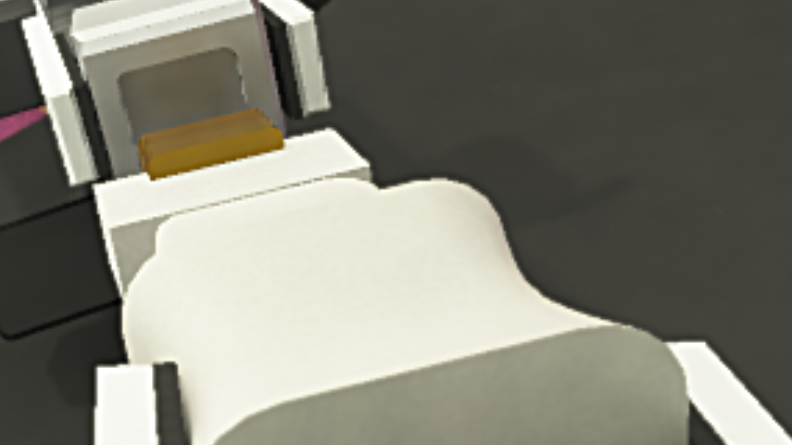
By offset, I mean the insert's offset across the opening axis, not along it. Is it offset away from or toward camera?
Away

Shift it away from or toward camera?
Toward

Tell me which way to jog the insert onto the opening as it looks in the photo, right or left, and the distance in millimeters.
Left, 1 millimeter

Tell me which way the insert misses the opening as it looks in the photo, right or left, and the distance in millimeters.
Right, 1 millimeter

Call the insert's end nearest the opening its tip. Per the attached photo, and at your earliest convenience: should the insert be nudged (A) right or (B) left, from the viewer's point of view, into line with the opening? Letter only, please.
B

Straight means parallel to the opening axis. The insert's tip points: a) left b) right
a

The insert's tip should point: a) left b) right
b

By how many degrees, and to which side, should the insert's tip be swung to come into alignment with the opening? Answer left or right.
9 degrees, right

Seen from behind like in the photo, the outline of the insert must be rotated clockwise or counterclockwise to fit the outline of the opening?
counterclockwise

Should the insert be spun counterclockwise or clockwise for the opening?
Counterclockwise

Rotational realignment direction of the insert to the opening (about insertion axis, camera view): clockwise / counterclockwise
counterclockwise
